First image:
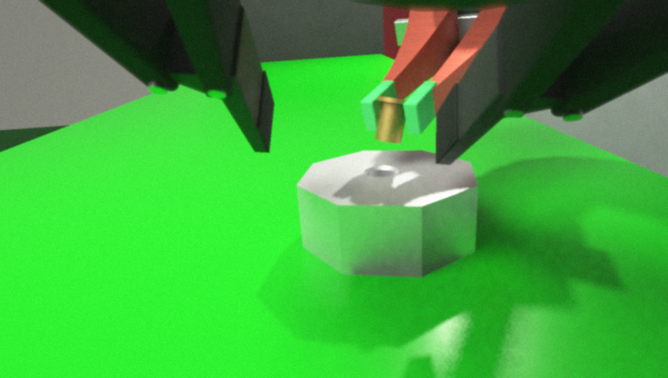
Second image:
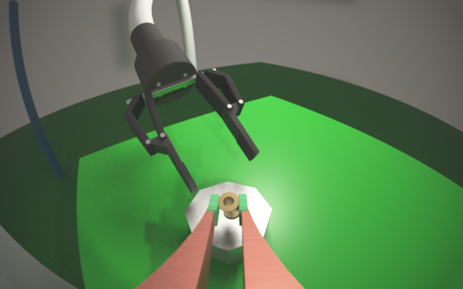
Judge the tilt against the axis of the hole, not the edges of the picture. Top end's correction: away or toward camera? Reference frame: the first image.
toward
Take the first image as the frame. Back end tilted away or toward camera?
away
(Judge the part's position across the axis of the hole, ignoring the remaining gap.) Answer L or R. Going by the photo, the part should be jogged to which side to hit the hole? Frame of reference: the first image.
L
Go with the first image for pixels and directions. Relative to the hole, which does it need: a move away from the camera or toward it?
toward
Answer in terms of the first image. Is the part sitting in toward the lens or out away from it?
out
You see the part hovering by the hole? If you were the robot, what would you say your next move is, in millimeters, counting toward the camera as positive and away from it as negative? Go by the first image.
+6.9 mm
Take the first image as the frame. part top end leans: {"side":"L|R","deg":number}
{"side":"R","deg":12.2}
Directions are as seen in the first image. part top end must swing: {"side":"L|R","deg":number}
{"side":"L","deg":12.2}
